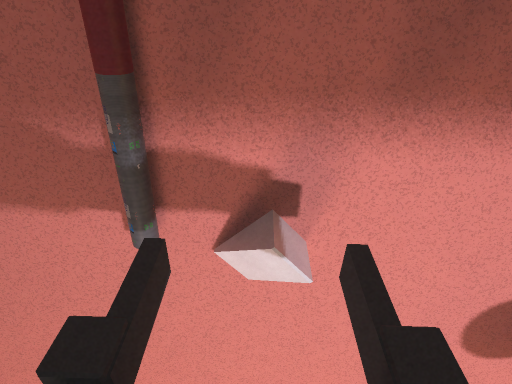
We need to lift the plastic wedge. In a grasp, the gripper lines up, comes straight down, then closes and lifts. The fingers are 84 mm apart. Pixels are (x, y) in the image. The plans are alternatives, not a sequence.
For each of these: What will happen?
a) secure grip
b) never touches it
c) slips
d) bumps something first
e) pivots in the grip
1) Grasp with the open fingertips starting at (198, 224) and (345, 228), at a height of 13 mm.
c
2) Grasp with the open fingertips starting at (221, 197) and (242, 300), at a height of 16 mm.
c
